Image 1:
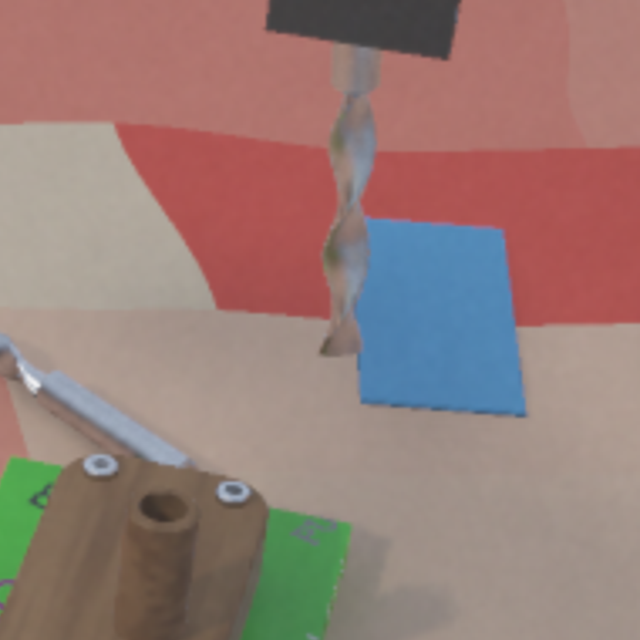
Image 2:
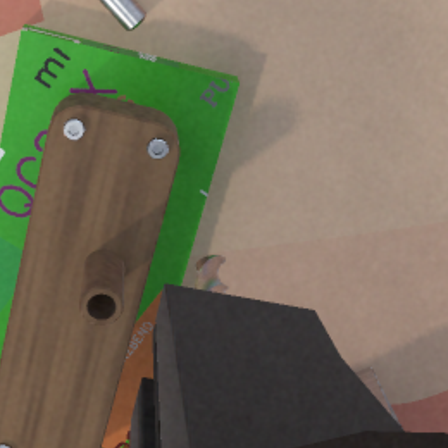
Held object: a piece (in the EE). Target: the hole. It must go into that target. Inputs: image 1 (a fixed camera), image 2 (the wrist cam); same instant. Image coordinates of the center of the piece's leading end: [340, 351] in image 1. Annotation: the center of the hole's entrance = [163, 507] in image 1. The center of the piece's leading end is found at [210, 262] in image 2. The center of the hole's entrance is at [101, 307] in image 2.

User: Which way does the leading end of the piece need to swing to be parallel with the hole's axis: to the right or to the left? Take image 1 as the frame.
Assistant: left
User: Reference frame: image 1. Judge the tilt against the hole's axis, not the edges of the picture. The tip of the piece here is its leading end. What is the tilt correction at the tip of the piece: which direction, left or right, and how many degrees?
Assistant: Left, 5°
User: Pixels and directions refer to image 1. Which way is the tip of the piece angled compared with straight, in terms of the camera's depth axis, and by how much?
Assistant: Toward the camera, 6°
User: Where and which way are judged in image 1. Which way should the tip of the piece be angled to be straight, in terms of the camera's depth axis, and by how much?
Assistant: Away from the camera, 6°
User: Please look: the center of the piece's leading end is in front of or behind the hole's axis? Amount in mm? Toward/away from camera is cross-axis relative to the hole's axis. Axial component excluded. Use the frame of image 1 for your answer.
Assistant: behind, 20.0 mm
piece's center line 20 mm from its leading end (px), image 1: [348, 208]
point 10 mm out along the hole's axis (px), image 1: [170, 442]
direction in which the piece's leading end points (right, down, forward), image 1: [0.00, 0.83, 0.56]
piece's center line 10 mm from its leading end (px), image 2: [211, 280]
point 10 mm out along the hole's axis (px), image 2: [99, 330]
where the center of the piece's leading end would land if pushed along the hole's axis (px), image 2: [206, 233]
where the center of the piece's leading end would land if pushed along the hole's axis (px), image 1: [326, 439]
